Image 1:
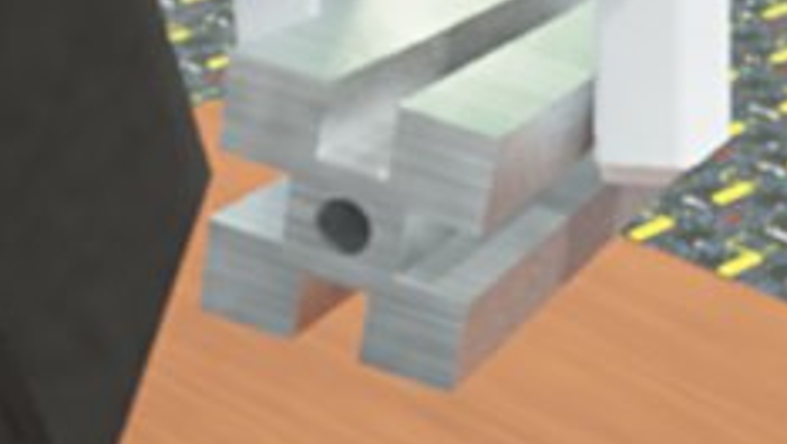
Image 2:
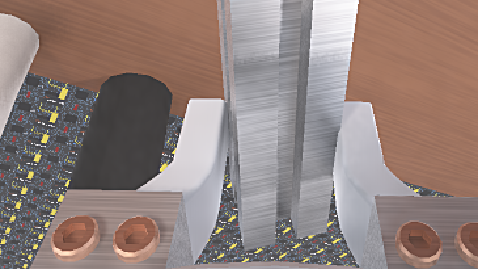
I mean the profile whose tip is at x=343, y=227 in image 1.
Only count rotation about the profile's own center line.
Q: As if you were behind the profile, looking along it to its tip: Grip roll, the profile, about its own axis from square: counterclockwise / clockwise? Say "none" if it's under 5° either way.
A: Counterclockwise
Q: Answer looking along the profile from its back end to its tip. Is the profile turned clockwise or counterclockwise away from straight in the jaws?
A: Counterclockwise
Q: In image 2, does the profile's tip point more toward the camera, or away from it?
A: Away
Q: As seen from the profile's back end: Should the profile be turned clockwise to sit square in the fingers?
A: Yes
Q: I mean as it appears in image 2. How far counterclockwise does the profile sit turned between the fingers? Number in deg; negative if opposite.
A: 15
